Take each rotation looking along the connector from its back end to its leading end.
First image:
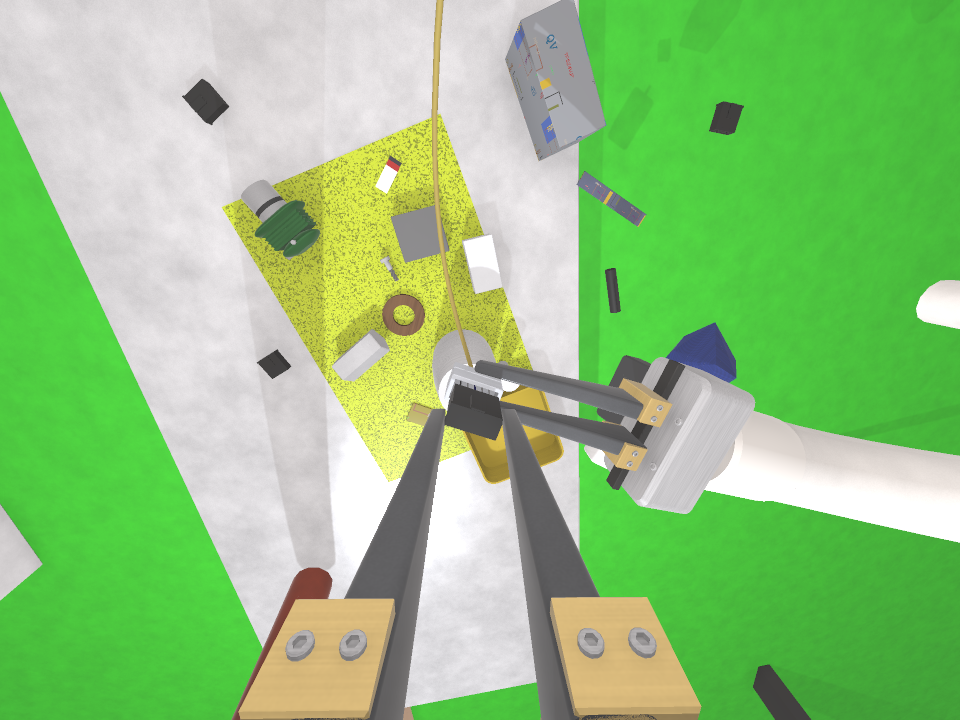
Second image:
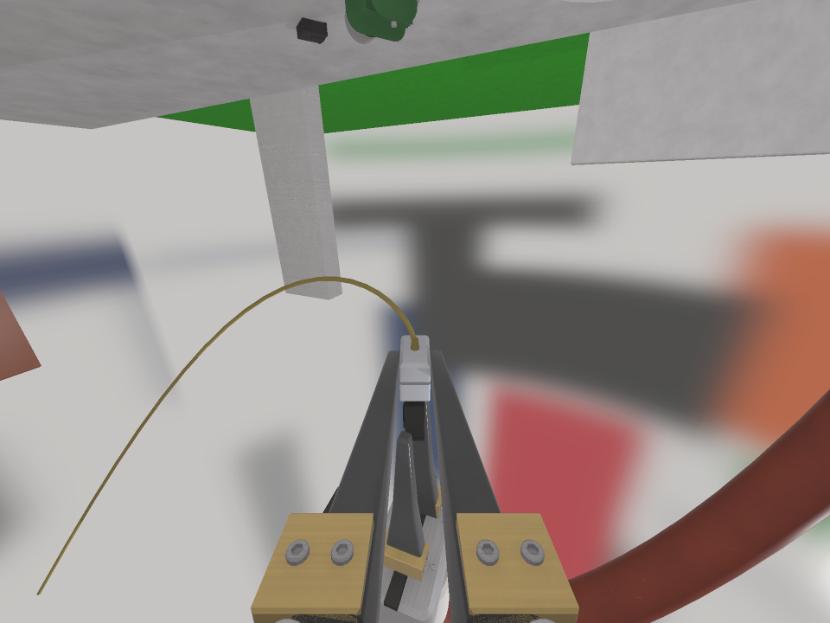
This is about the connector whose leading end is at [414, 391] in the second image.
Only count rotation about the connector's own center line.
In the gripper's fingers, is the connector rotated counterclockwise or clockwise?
clockwise
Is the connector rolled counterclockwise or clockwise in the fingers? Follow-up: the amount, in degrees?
clockwise, 19°
